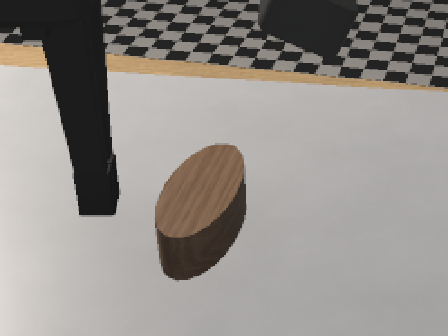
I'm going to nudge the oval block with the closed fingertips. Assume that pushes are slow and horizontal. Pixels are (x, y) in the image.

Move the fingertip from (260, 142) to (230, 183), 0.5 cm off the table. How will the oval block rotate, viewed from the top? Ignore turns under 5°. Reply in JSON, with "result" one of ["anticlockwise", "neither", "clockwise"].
{"result": "neither"}
